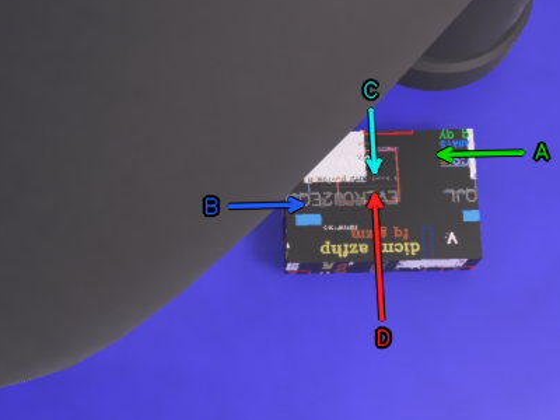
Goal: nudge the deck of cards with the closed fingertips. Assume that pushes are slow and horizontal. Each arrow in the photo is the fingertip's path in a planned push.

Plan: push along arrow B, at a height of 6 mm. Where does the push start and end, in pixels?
From (229, 206) to (301, 204)

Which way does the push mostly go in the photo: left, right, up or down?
right

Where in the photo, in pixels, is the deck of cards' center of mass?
(377, 202)

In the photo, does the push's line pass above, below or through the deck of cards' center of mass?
Through it

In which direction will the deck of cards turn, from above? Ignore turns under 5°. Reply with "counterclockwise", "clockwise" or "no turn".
no turn
